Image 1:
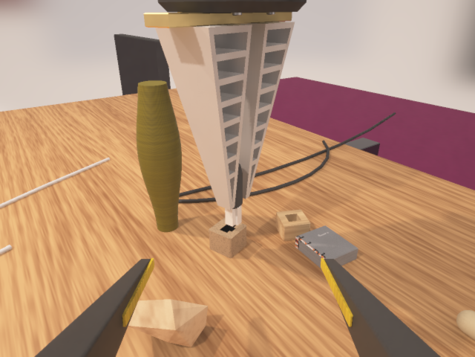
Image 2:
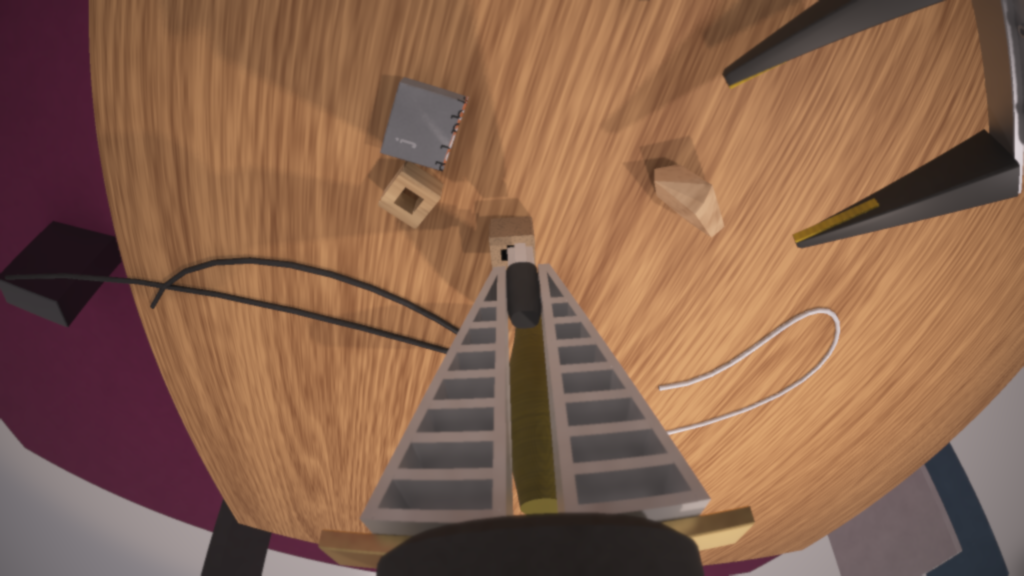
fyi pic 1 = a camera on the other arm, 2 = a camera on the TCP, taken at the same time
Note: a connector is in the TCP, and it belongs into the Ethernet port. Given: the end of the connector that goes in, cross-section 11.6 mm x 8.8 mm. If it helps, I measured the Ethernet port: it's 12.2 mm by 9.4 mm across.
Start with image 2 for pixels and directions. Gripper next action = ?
Move the connector 3.6 mm to the left and 8.3 mm away from the viewer. Then push it straight in.

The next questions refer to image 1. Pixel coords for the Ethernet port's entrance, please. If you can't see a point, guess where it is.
x=227, y=227

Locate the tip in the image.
x=233, y=221

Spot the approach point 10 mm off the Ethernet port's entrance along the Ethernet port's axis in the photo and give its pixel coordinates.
x=227, y=216

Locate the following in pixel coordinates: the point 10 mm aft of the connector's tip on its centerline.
x=233, y=210

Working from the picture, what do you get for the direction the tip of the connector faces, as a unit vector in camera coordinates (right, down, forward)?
[0.01, 0.90, 0.44]

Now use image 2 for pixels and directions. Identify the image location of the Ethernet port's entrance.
x=513, y=254

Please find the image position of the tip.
x=520, y=252

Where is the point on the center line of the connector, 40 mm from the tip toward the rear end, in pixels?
x=524, y=309

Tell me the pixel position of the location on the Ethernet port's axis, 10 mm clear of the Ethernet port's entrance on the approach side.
x=513, y=266

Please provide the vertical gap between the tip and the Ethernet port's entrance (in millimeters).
10.5 mm

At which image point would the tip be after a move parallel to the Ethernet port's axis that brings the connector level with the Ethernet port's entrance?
x=519, y=240

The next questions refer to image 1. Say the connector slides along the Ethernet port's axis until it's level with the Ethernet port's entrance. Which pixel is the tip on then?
x=233, y=233
